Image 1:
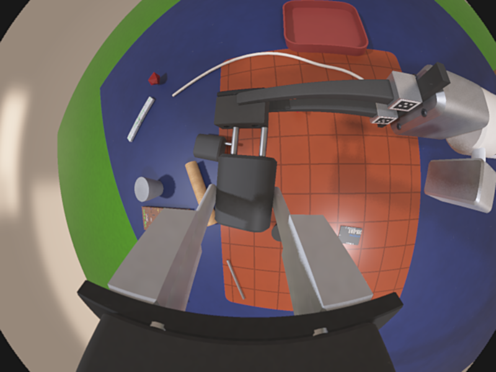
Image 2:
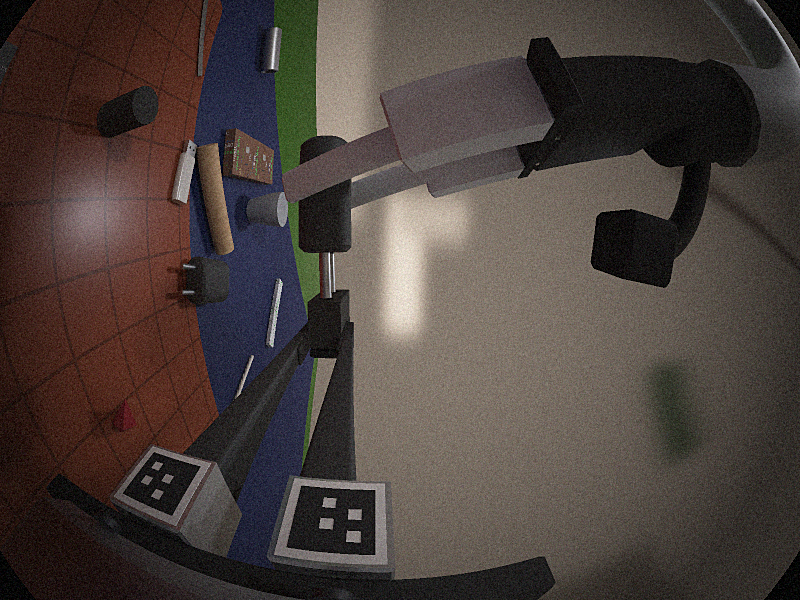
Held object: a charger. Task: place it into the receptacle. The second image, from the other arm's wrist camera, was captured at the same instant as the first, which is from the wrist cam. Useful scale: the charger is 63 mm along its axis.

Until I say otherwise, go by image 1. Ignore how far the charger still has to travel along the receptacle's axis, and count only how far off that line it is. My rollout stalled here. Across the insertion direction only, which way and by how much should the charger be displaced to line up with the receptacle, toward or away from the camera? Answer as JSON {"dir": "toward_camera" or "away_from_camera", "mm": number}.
{"dir": "away_from_camera", "mm": 2}
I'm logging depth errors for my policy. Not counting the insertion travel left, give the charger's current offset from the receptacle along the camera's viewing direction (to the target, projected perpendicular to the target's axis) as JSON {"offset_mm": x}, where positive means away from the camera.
{"offset_mm": -2}
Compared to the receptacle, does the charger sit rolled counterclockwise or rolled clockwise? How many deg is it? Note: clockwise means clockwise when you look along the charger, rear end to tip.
counterclockwise, 4 deg
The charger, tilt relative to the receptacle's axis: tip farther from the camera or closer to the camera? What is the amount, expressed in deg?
closer, 3 deg
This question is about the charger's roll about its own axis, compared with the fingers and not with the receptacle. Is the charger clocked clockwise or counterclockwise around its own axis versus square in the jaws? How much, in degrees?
counterclockwise, 22 deg
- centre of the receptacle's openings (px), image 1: [241, 126]
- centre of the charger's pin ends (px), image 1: [250, 127]
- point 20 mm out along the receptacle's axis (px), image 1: [239, 157]
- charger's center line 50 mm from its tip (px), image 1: [243, 205]
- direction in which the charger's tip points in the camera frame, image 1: [0.09, -0.99, -0.12]
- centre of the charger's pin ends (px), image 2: [328, 295]
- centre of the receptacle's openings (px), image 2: [330, 294]
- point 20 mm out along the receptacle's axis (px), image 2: [330, 249]
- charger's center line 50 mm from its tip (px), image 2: [327, 178]
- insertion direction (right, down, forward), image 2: [-0.03, 0.98, 0.18]
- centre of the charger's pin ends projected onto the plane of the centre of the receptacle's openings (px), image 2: [328, 297]
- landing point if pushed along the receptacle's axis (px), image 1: [250, 126]
